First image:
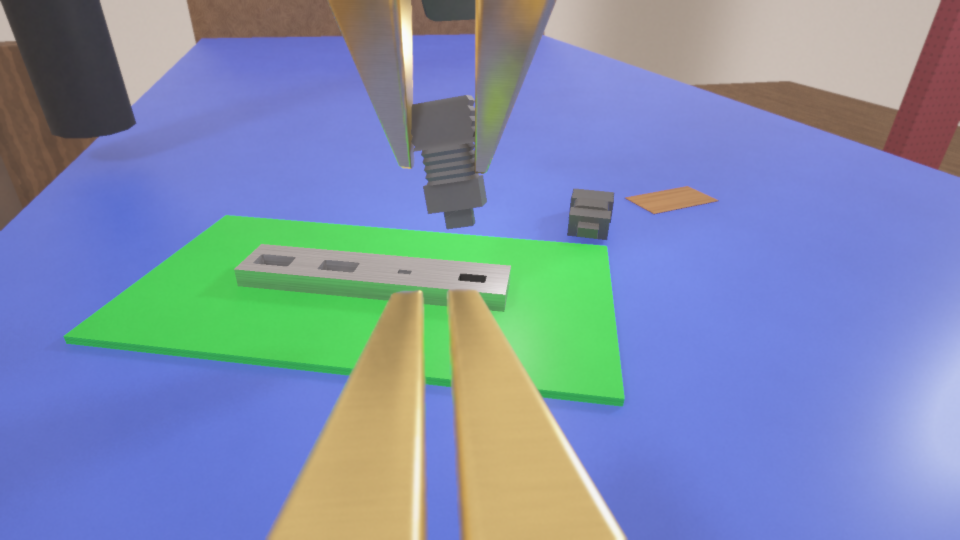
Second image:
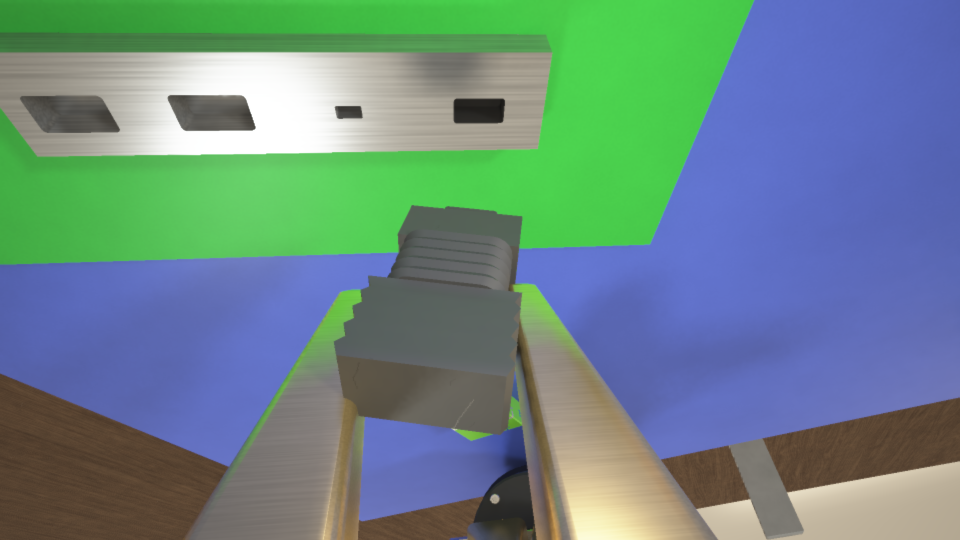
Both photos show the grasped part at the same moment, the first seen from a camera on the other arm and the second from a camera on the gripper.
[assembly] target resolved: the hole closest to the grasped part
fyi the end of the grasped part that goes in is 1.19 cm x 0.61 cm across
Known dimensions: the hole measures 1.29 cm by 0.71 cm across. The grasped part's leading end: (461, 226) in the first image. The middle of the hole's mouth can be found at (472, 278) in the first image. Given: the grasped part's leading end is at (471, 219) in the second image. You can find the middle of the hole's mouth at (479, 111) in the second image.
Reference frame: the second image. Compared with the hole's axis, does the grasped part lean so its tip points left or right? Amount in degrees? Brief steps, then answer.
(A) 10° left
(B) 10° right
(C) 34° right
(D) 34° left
Tip at (471, 219)
50 mm back along its center line: (424, 386)
If it were straight, that would be at (491, 430)
The difference has a component of 57.0 px left
At about 6.38 px/mm, that's 57.0 / 6.38 = 8.9 mm
Its tail end leans asin(8.9 / 50) = 10° that way, so its tip points right
=> B

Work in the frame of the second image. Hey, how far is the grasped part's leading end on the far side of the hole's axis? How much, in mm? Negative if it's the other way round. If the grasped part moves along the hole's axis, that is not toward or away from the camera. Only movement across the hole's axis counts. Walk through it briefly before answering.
The second image: tip at (471, 219), hole at (479, 111)
The first image: tip at (461, 226), hole at (472, 278)
Let g be the gap along the axis, d the offset away from the second image's camera, and s the offset to the right in the second image
s ≈ -5.0 mm
In the second image it looks 23.0 mm out along the axis: 0.53 g + 0.85 d + 0.03 s = 23.0
In the first image it looks 21.9 mm out along the axis: 0.87 g - 0.5 d - 0.01 s = 21.9
Solving: g = 30.0 mm, d = 8.5 mm
=> +8.5

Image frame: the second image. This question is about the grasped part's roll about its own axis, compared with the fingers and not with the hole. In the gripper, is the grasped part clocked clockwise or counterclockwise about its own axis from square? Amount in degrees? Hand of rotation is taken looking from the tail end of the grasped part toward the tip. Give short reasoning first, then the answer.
Across its tip, its midline runs from (446, 217) to (495, 222)
Square in the fingers, that would run from (446, 217) to (495, 221)
So it's rolled about 1° clockwise
=> Clockwise, 1°

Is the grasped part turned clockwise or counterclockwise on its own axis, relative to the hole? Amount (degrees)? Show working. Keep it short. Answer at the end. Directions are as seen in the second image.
Across its tip, its midline runs from (446, 217) to (495, 222)
Matched to the hole, that would run from (446, 217) to (495, 222)
So it's rolled about 0°
=> 0°

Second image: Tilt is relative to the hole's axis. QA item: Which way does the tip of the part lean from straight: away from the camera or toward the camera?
The tip leans 15° away from the camera.

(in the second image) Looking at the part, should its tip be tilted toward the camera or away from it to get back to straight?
toward
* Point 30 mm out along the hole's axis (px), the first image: (473, 218)
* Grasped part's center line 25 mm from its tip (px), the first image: (451, 167)
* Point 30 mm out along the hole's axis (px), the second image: (489, 188)
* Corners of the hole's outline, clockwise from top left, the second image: (453, 98), (505, 98), (503, 123), (453, 123)
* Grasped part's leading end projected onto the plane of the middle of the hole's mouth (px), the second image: (463, 141)
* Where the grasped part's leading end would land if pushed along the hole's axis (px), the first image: (460, 287)
